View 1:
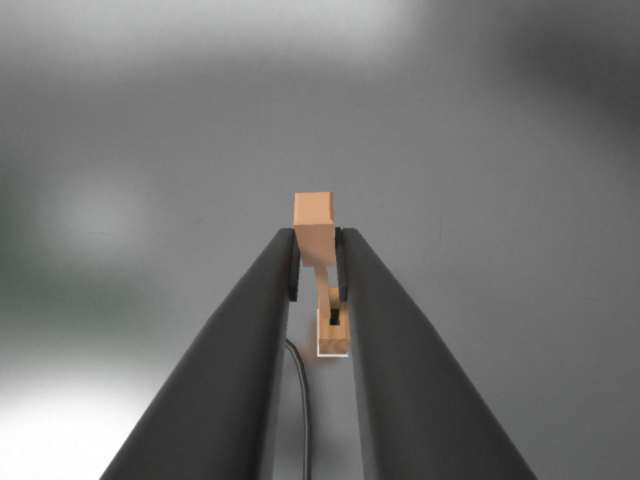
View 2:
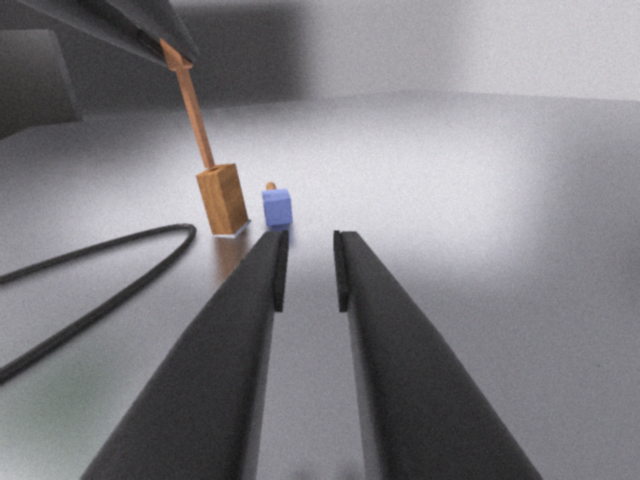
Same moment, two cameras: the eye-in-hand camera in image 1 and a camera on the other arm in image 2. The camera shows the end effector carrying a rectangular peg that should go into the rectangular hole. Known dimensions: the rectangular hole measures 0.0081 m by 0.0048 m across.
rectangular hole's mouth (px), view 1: [334, 317]
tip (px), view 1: [326, 311]
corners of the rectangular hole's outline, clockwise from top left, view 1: [329, 308], [339, 308], [339, 325], [329, 325]
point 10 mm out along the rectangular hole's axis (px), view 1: [335, 310]
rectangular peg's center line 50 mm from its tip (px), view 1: [320, 265]
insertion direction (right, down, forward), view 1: [0.01, 0.51, 0.86]
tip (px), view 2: [210, 167]
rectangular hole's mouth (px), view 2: [213, 169]
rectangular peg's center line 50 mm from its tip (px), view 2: [186, 84]
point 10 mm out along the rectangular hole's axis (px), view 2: [209, 154]
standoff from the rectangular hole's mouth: 1 mm
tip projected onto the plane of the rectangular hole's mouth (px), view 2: [210, 169]
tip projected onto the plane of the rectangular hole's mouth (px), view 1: [326, 312]

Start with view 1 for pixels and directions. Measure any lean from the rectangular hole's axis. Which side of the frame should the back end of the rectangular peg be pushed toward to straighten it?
Right

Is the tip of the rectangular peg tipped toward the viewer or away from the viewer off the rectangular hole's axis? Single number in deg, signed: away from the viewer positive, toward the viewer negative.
-1.2

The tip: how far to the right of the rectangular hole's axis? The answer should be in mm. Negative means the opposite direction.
-4

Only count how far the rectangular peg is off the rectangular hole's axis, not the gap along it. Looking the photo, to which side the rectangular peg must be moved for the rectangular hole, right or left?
Right
